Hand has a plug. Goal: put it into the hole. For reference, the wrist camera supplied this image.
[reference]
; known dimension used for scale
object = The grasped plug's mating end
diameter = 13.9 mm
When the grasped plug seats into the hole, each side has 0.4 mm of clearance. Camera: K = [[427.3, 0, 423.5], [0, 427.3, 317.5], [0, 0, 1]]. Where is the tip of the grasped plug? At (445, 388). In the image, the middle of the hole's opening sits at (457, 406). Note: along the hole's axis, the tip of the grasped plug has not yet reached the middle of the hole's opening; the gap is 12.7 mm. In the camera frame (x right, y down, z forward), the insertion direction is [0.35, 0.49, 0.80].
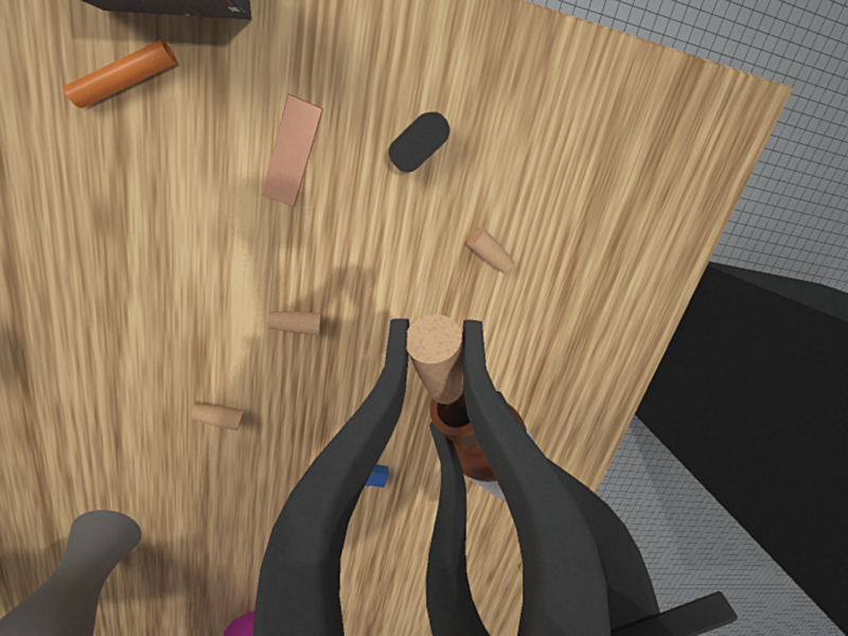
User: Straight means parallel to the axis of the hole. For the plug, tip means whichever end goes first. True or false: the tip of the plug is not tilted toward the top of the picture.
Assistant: True

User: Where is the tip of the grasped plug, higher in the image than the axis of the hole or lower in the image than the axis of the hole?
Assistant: higher

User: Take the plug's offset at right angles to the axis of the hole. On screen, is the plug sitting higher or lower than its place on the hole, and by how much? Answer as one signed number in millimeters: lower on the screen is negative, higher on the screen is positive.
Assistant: +1.8 mm

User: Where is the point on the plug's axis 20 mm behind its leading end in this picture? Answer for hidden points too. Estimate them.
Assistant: (438, 358)

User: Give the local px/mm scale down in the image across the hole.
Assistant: 2.8

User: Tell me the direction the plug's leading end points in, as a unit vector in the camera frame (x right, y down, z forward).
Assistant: [0.15, 0.55, 0.82]

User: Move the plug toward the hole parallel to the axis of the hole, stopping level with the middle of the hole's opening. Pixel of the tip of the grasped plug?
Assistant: (457, 401)

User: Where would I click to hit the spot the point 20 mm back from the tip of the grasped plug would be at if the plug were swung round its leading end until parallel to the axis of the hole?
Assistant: (424, 363)

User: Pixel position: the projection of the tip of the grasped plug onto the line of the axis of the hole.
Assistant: (445, 393)
